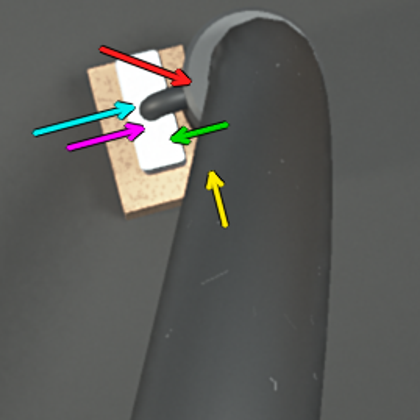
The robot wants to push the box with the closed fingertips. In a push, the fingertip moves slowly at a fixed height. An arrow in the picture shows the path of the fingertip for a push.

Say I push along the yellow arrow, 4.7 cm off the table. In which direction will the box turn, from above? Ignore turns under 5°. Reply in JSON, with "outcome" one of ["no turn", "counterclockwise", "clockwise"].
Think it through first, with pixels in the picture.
The push goes from (225, 225) to (211, 173).
In the picture, it goes mostly up.
The center of mass is at (152, 136).
The push's line passes right of the center of mass.
Pushing up, right of the center of mass, turns it counterclockwise.
Answer: {"outcome": "counterclockwise"}
